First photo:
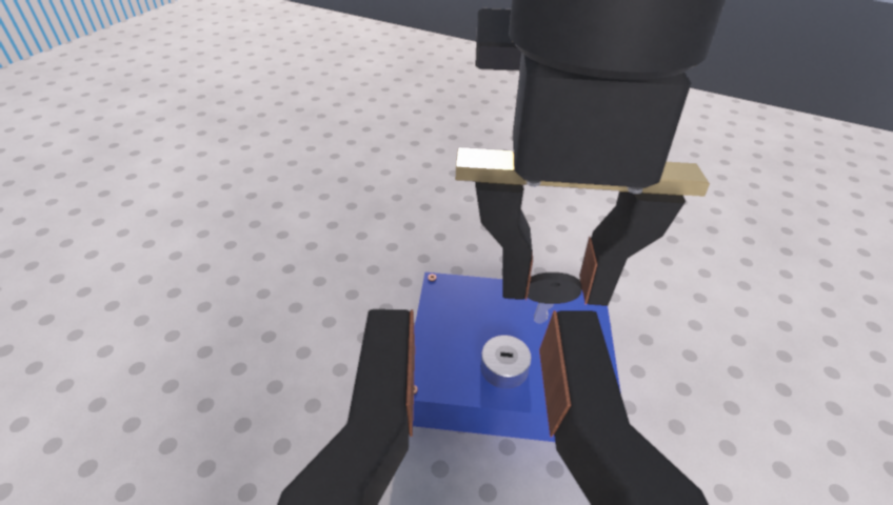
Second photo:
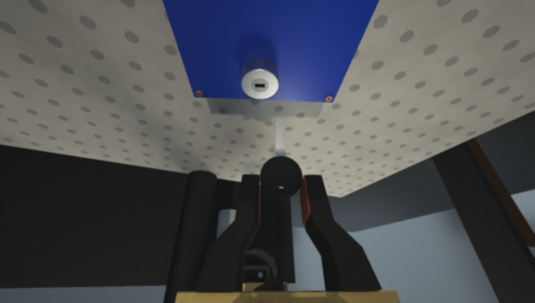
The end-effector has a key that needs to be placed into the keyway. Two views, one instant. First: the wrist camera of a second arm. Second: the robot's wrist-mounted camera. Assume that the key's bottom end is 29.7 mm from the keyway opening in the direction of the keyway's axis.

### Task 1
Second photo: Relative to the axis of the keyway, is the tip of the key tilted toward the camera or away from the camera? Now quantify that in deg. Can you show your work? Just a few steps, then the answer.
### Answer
If it were straight, the key would be seen about 50° from end-on
It's seen about 67° from end-on
Its tail end leans 67 - 50 = 17° away from the camera, so its tip points toward the camera
Final answer: 17 degrees toward
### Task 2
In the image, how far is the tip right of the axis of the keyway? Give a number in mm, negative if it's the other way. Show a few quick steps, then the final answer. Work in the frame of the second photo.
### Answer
Tip at (280, 119), keyway at (260, 85)
Gap along the axis ≈ 29.7 mm
Pushed straight in, it lands at (278, 85)
Its miss has a component of 18.6 px right
Scale that way ≈ 1.45 px/mm
Offset = 18.6 / 1.45 = 12.8 mm
Final answer: 12.8
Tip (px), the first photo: (539, 321)
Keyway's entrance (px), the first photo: (506, 354)
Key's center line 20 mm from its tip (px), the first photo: (546, 304)
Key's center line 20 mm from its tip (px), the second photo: (280, 150)
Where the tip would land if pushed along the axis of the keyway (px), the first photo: (531, 356)
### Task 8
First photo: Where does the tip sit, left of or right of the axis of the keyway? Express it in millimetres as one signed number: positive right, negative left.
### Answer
12.6
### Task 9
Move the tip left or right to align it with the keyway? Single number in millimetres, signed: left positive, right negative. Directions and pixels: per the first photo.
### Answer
12.6
